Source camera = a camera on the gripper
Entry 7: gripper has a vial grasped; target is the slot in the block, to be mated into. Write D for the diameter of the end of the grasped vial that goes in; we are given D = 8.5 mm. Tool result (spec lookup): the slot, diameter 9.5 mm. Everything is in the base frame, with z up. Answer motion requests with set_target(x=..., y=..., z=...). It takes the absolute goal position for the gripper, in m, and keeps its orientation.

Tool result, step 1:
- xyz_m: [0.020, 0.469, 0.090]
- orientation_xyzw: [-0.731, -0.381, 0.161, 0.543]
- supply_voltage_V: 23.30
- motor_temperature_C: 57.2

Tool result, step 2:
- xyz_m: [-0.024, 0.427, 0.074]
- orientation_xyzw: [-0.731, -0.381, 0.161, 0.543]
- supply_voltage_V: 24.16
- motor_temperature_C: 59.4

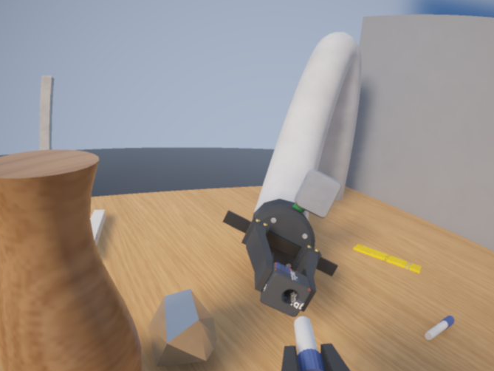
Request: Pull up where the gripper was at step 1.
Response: [0.020, 0.469, 0.090]
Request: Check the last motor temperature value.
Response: 59.4 C
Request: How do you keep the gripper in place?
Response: set_target(x=-0.024, y=0.427, z=0.074)
